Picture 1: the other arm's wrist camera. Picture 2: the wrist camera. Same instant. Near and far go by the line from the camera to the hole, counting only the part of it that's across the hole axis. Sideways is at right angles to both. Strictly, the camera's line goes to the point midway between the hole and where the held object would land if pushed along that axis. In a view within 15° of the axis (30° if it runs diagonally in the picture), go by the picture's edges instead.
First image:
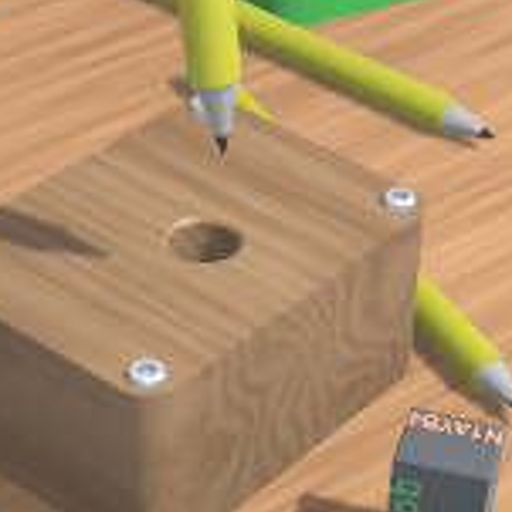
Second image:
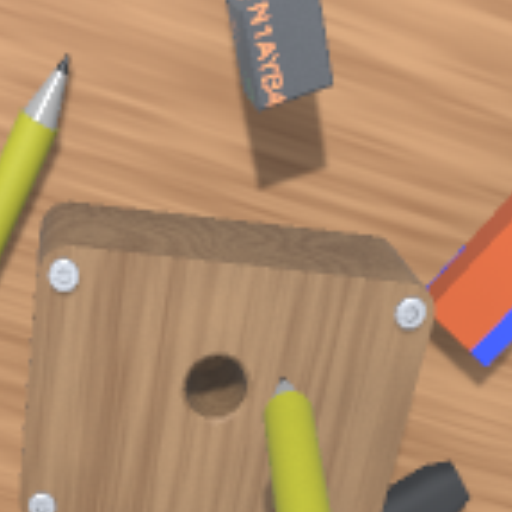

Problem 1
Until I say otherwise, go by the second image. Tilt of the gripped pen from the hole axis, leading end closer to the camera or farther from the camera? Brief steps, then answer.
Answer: If it were straight, the gripped pen would be seen about 20° from end-on
It's seen about 28° from end-on
Its rear end leans 28 - 20 = 8° farther from the camera, so its leading end points closer to the camera
So: closer
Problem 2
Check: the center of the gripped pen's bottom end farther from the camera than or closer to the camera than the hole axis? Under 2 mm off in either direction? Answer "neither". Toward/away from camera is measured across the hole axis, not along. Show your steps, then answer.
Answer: The second image: leading end at [282, 379], hole at [216, 389]
The first image: leading end at [223, 151], hole at [203, 239]
Let g be the gap along the axis, d the offset away from the second image's camera, and s the offset to the right in the second image
s ≈ 13.1 mm
In the second image it looks 2.2 mm out along the axis: 0.33 g + 0.94 d - 0.06 s = 2.2
In the first image it looks 14.8 mm out along the axis: 0.82 g + 0.13 d - 0.56 s = 14.8
Solving: g = 28.1 mm, d = -6.7 mm
So: closer
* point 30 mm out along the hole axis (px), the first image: [201, 96]
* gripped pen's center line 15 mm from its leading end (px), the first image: [213, 67]
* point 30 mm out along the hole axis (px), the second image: [230, 440]
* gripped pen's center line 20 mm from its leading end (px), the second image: [290, 431]
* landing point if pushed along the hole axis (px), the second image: [265, 335]
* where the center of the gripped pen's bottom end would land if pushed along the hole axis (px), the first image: [223, 284]
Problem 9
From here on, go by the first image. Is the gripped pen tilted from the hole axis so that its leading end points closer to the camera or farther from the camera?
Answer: closer
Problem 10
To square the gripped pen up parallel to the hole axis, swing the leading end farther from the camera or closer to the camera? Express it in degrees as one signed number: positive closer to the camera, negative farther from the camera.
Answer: -7
